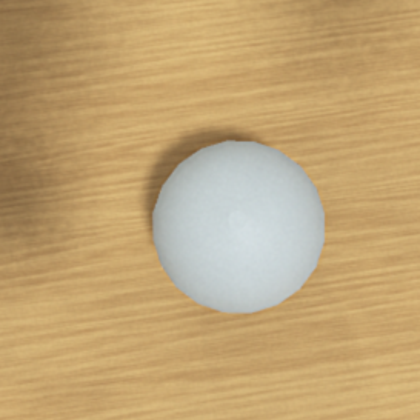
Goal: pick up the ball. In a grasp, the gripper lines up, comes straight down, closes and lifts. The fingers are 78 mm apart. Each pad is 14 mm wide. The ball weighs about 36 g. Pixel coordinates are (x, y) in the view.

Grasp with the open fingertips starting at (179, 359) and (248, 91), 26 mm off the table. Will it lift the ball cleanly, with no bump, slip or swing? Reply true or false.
true
